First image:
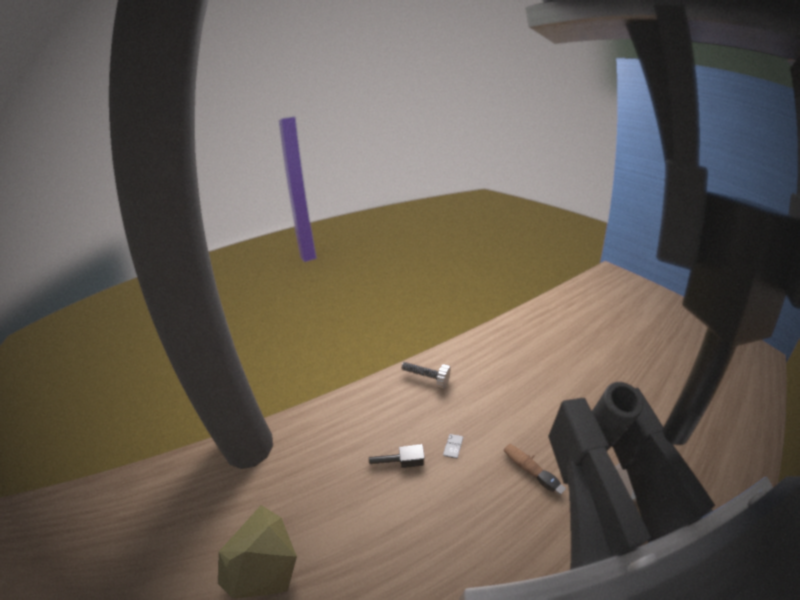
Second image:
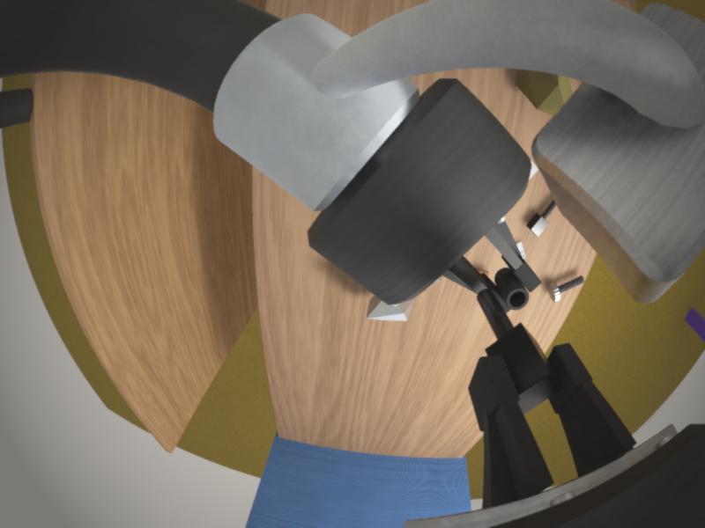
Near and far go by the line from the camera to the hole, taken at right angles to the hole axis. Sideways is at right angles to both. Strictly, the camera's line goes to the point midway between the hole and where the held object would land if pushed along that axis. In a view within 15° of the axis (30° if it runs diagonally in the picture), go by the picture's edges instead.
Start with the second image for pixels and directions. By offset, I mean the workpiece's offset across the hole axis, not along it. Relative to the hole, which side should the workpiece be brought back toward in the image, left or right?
Right
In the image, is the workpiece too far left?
Yes
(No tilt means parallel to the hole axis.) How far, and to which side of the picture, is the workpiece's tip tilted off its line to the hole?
4.3° to the left
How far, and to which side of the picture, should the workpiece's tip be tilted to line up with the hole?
4.3° to the right
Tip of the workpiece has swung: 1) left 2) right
1
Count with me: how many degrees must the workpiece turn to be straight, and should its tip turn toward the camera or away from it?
12.2 degrees, away from the camera.
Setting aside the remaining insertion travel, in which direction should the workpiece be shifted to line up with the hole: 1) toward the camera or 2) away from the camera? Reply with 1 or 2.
2
